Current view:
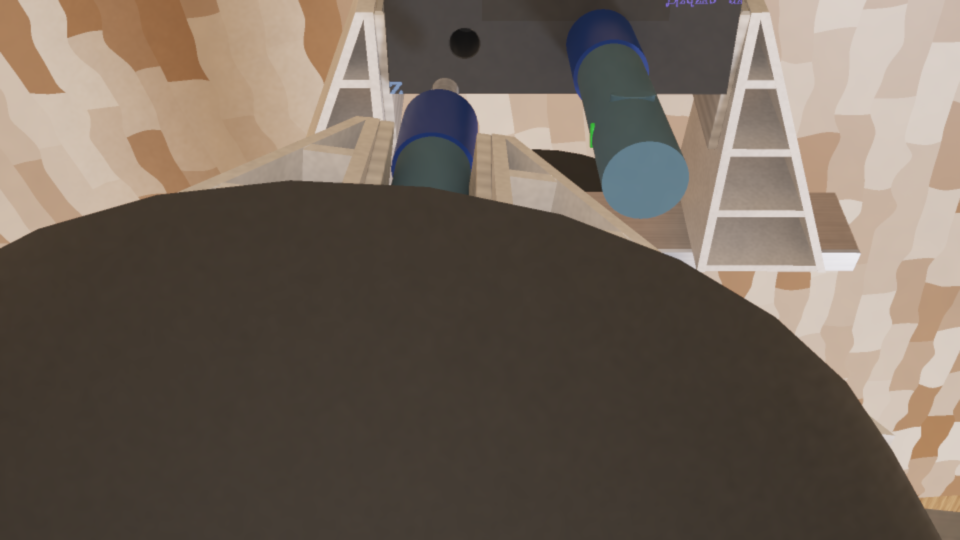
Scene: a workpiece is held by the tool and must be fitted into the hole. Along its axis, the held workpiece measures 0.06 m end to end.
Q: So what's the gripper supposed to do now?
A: Shift the workpiece 2.2 mm right and 5.6 mm to the near side. Then push it straight in.

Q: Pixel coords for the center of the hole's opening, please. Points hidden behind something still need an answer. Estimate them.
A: (464, 43)

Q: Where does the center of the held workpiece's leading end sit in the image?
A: (445, 90)

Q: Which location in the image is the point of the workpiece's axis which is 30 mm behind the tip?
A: (431, 179)

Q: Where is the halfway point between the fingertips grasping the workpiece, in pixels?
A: (428, 191)

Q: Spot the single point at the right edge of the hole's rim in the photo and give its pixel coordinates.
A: (479, 45)

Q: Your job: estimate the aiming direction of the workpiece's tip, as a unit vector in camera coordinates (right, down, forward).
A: [0.02, -0.55, 0.83]

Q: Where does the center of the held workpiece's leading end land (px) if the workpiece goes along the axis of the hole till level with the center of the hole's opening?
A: (447, 75)

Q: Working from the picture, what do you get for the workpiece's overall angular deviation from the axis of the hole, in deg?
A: 0°
